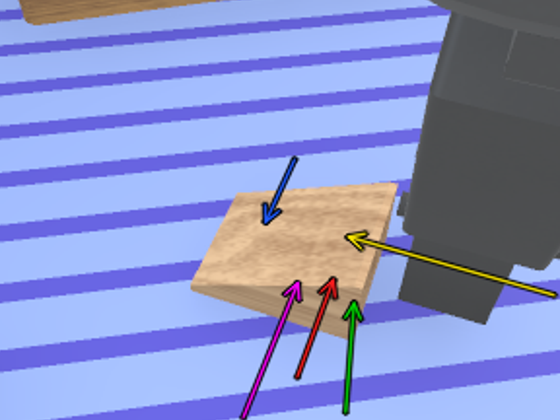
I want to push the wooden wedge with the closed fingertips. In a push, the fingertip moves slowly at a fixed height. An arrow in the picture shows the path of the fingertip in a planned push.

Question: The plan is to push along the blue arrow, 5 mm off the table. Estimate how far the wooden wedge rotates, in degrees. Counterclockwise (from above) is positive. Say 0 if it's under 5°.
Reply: 17
